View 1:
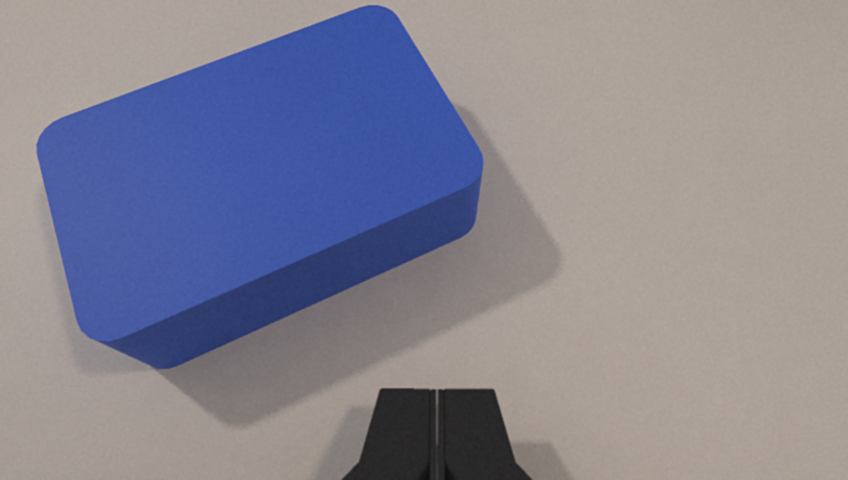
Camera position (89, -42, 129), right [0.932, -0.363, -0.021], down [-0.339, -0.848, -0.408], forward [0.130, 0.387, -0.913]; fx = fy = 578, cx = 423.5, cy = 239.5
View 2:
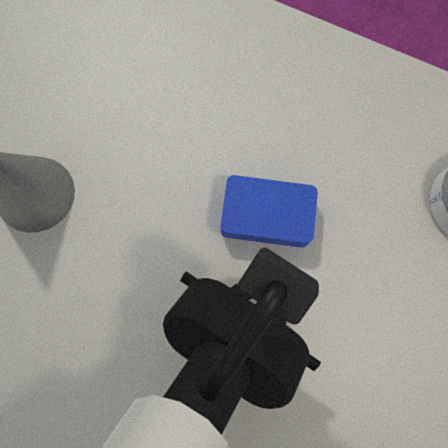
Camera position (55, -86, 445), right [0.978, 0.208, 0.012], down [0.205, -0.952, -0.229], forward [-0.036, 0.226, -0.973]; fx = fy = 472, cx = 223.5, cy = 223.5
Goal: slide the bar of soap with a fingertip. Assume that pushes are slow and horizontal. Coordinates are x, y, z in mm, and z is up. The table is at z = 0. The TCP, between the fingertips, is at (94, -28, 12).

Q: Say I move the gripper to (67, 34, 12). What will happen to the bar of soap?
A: It slides, and turns clockwise by about 30° (seen from above).
